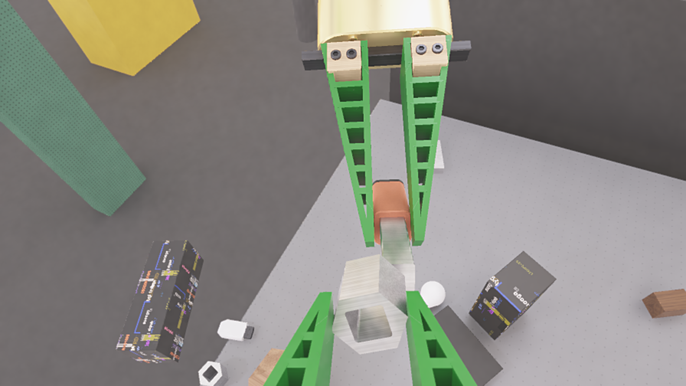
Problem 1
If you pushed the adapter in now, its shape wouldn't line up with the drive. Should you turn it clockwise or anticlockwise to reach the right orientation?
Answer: Turn it clockwise.

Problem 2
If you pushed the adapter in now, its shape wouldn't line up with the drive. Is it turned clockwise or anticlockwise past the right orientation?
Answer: It's turned anticlockwise past it.

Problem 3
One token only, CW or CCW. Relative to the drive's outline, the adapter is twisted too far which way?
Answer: CCW

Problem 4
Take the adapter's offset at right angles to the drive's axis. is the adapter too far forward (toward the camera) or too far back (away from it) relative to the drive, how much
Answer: too far forward, 1.2 mm

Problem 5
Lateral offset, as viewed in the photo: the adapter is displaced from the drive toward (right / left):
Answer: Left

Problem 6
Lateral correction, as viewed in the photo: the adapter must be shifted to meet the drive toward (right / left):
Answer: Right

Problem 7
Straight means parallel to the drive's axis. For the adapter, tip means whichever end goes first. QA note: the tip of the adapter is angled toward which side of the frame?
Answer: Right
